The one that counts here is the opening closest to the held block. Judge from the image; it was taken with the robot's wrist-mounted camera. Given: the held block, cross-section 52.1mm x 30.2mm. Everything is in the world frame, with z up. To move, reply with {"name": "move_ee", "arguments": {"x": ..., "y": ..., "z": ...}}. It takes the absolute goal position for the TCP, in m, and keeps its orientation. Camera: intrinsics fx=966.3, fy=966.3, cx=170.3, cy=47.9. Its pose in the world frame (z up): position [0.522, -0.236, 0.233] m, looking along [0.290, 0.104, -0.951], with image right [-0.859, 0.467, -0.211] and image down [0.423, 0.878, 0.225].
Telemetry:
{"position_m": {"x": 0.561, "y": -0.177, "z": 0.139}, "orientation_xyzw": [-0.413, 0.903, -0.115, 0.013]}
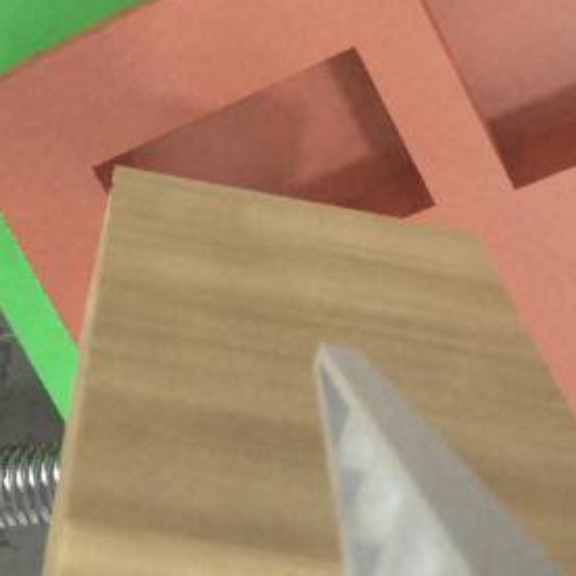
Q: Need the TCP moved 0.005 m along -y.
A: {"name": "move_ee", "arguments": {"x": 0.561, "y": -0.182, "z": 0.139}}
